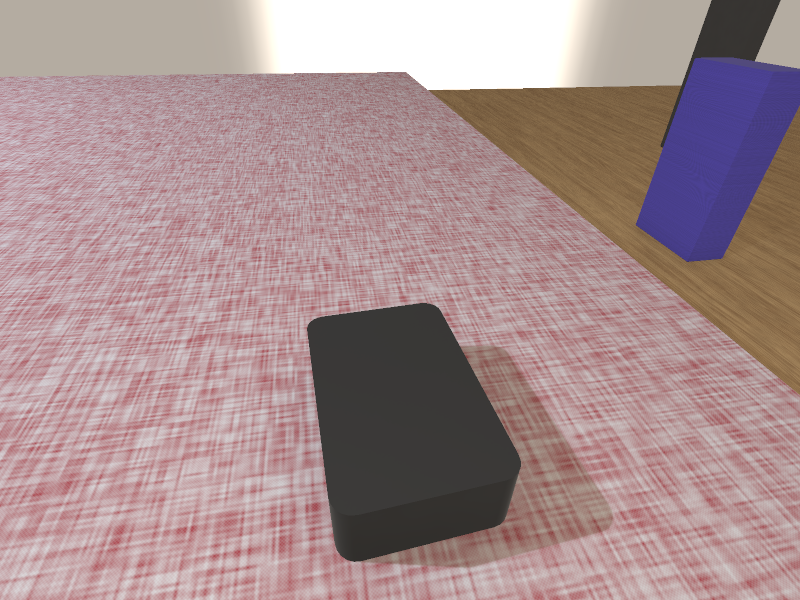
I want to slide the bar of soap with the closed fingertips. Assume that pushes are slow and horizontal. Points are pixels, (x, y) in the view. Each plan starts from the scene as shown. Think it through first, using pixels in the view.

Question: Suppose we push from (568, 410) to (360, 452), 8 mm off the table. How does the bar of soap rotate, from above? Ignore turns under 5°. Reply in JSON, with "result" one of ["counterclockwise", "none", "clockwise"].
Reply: Center of mass: (396, 407)
Looking along the push, its line passes 12 mm left of the center of mass.
Pushing on the left turns it clockwise.
Answer: {"result": "clockwise"}

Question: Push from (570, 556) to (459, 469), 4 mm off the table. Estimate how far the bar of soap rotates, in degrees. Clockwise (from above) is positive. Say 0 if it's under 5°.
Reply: Center of mass: (396, 407)
The line of the push goes through the center of mass.
That leaves almost no lever to turn it.
Answer: 0
